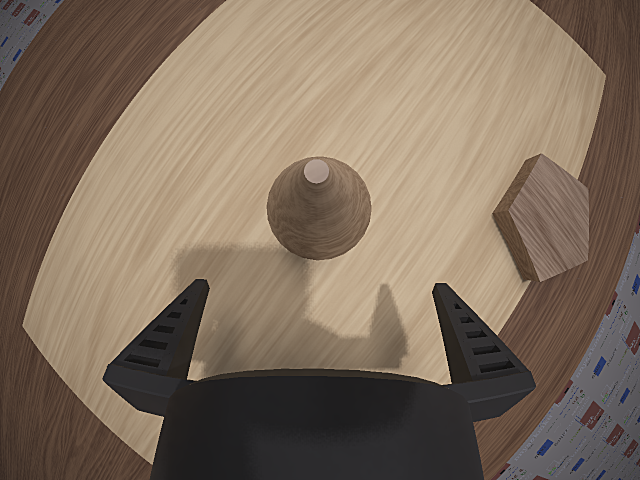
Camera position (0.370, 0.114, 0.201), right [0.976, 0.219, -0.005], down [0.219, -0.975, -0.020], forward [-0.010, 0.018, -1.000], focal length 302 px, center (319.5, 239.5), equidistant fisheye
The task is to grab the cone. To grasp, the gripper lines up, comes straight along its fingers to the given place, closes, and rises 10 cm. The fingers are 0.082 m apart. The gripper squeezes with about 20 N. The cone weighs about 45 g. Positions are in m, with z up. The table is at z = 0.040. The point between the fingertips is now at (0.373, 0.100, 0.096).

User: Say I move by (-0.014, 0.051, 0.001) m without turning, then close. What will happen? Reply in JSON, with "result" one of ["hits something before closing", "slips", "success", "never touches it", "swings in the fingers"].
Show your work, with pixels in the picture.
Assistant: Open fingertips: (204, 142) and (424, 143)
Their height above the table: 0.058 m
Way in: clear.
The fingers overlap it by 0.029 m from their tips.
Width at the pads: 0.011 m
Once gripped, the pads press on it about 20° from head-on.
Weight: about 45 g
Center of mass: (318, 201)
The pads can hold that.
Answer: {"result": "success"}
